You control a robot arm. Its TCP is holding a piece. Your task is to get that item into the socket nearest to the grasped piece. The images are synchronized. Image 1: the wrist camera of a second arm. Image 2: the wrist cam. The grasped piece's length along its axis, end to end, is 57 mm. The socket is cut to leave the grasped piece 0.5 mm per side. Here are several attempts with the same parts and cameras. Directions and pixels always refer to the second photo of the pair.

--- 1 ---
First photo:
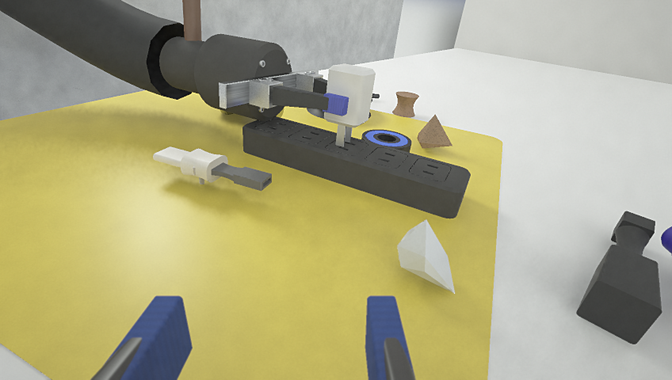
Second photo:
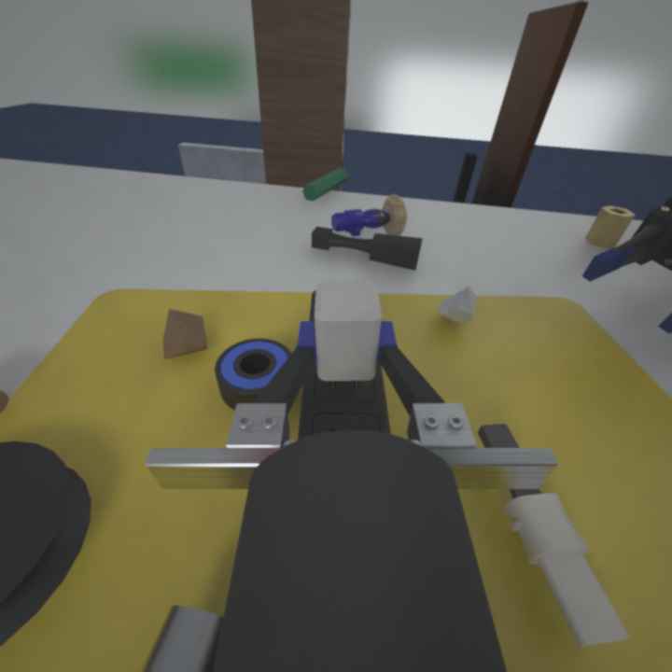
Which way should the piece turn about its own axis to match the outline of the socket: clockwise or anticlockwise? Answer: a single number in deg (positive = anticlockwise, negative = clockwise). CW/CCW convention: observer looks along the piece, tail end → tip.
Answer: -1
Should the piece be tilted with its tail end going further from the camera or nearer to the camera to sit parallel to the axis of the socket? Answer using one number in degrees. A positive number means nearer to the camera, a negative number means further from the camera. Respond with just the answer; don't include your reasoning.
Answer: -1

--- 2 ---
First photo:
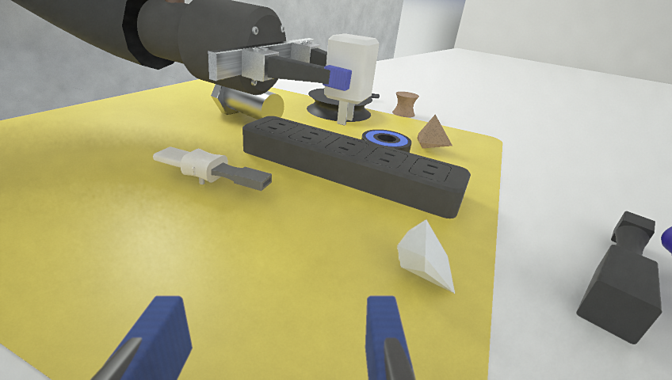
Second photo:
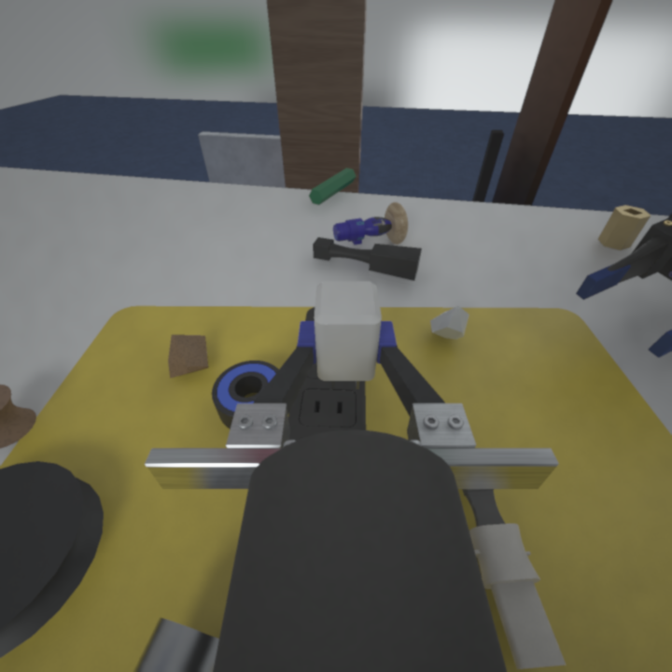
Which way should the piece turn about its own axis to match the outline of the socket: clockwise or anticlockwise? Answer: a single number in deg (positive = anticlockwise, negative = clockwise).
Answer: -3
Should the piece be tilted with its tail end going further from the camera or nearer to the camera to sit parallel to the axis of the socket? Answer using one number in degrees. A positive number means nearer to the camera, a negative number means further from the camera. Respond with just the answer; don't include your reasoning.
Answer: 0
